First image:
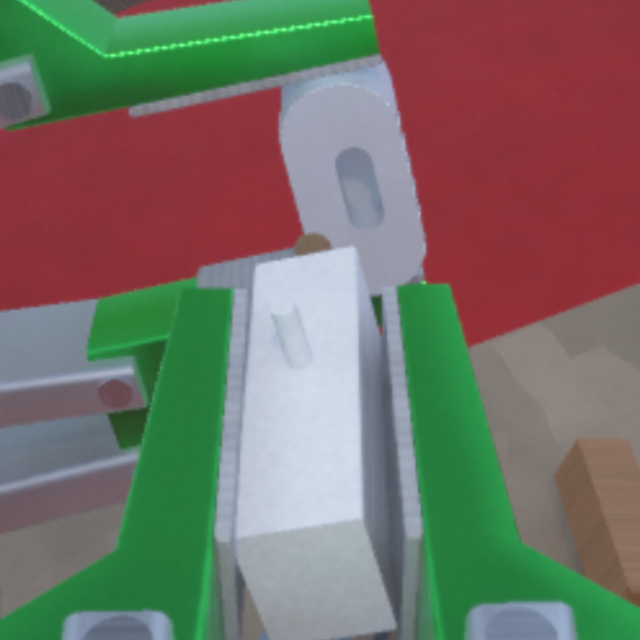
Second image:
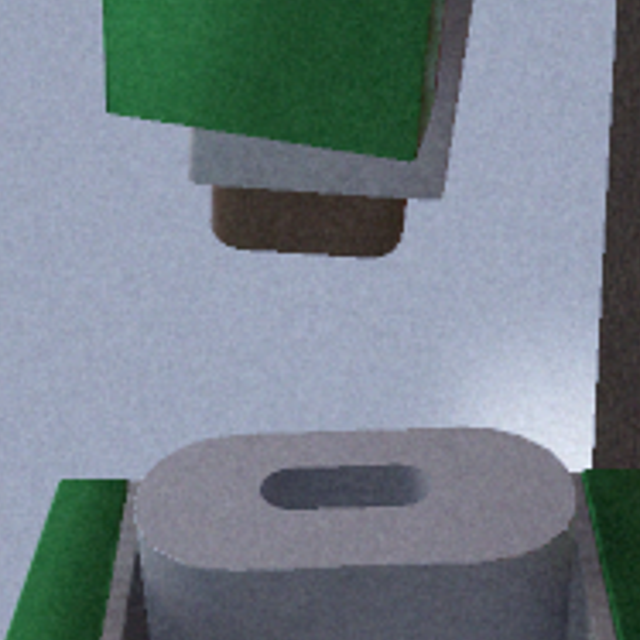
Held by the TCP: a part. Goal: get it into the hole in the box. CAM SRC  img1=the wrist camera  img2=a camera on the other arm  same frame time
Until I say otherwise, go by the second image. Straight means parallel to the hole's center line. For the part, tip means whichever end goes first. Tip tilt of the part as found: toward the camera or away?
As found, the tip is tilted 3° away from the camera.

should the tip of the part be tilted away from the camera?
no

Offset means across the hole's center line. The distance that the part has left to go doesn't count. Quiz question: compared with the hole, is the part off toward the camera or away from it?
Toward it

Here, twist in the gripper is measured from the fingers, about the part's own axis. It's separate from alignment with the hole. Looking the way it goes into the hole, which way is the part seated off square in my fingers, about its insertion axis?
Counterclockwise

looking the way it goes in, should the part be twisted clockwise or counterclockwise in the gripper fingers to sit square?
clockwise
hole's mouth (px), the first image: (360, 189)
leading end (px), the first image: (320, 272)
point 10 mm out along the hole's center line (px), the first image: (364, 227)
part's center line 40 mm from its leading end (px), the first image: (315, 582)
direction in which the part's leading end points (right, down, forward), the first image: [-0.01, -0.56, 0.83]
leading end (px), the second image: (305, 236)
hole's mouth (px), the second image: (346, 486)
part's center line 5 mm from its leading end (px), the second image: (313, 157)
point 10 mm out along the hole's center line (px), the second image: (343, 360)
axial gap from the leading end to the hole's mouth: 21.5 mm
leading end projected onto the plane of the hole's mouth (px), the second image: (316, 533)
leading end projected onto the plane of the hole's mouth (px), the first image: (318, 183)

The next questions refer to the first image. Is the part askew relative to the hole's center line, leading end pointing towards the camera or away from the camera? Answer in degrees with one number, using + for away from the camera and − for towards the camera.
-7

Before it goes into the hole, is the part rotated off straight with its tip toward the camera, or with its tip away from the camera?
It's rotated with its tip toward the camera.
